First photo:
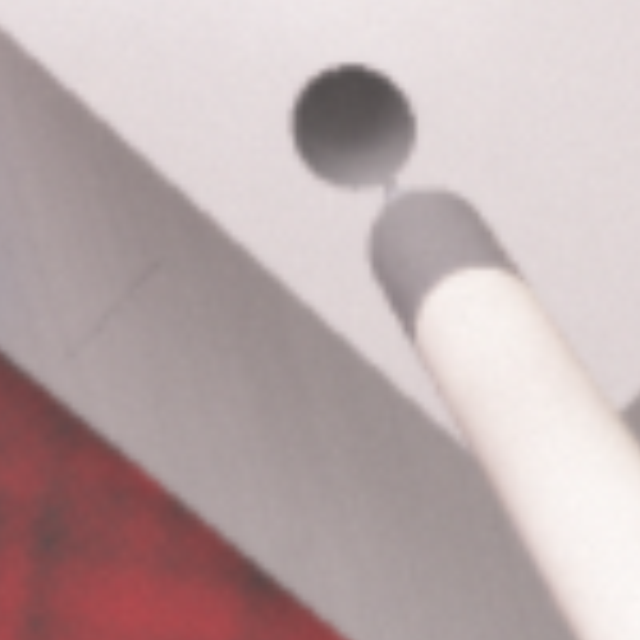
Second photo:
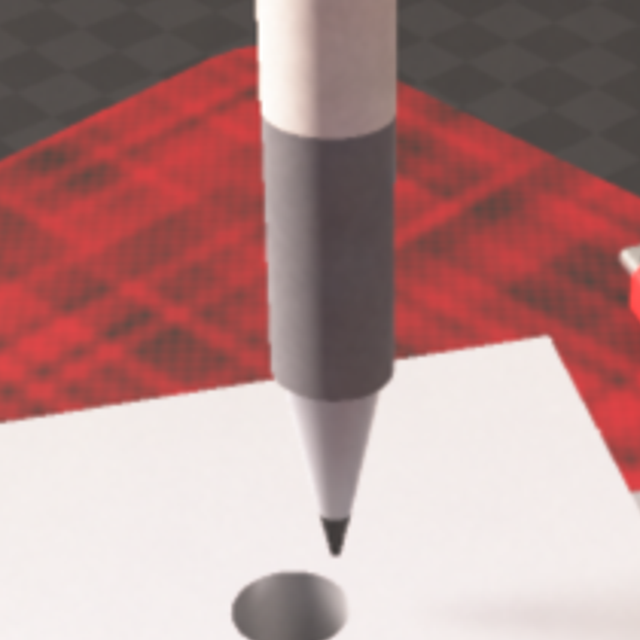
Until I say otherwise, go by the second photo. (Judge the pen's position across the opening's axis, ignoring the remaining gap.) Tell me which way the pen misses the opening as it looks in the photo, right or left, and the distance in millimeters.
Right, 4 millimeters
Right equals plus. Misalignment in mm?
4 mm
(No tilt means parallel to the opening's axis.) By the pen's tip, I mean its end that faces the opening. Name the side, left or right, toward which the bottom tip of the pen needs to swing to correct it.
right
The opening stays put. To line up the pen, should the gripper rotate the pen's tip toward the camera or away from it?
Rotate the tip 5° away from the camera.
